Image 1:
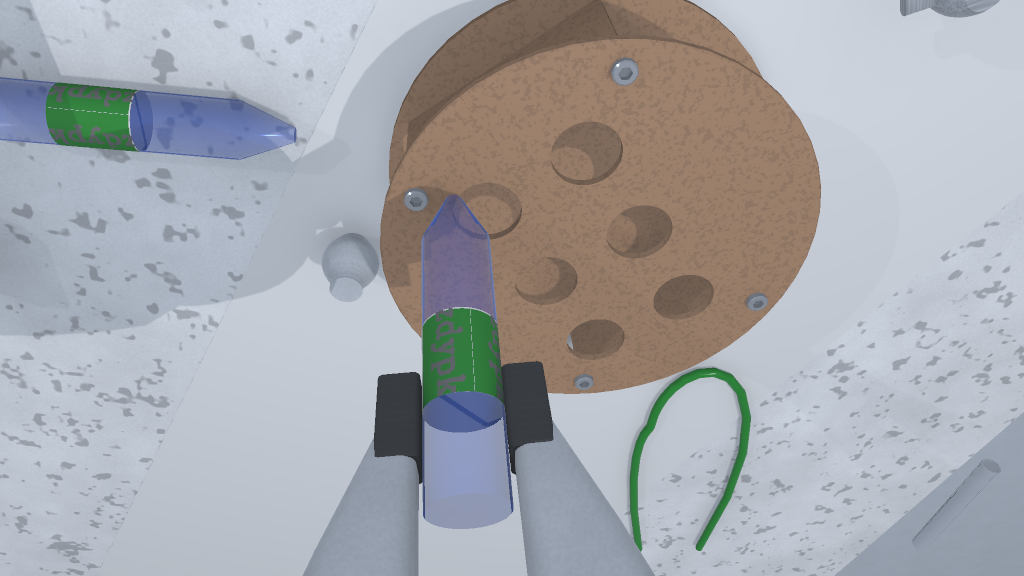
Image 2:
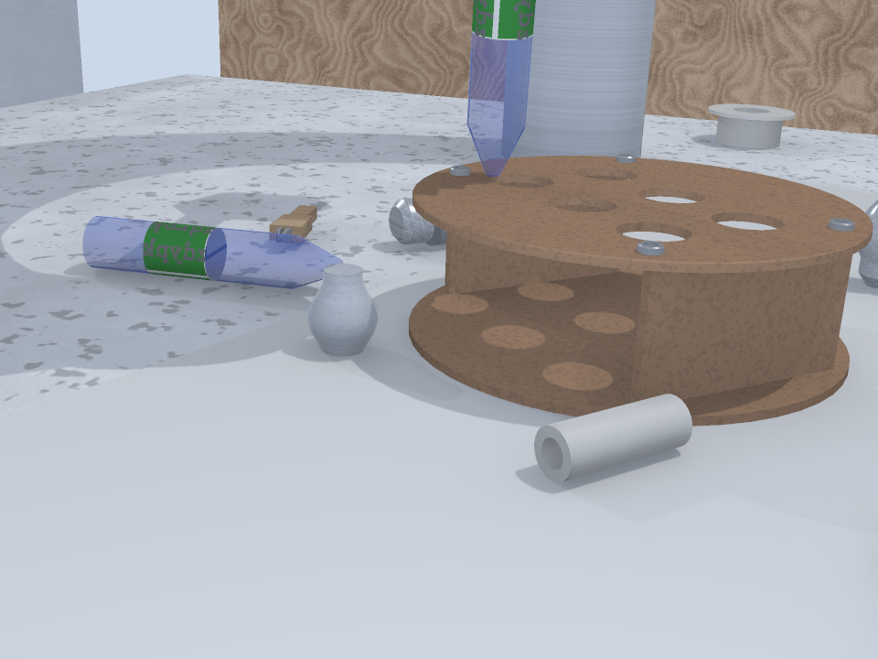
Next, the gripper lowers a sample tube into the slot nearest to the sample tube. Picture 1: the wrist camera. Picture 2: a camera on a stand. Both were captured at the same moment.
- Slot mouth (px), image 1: (487, 212)
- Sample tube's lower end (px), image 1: (453, 200)
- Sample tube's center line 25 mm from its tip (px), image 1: (457, 270)
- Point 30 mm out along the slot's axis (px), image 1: (492, 283)
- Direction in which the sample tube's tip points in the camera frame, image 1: [-0.09, -0.77, 0.63]
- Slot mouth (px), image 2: (522, 180)
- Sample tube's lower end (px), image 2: (492, 174)
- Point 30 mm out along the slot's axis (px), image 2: (528, 79)
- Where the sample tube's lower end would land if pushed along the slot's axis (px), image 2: (492, 176)
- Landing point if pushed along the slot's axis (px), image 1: (453, 199)

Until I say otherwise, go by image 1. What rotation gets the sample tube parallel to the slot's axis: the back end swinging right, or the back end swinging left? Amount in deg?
1 deg left

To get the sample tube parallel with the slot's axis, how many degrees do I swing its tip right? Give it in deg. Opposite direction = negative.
1

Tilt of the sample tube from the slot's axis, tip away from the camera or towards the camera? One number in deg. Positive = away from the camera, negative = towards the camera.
-9

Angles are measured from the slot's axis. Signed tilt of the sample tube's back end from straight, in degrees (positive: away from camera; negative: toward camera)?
+9°

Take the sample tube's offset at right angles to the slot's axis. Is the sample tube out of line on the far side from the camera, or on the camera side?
On the camera side, 5 mm.

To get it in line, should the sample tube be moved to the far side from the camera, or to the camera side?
To the far side from the camera, 5 mm.

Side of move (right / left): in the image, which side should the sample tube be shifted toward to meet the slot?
Right

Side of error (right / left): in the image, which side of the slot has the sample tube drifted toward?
Left
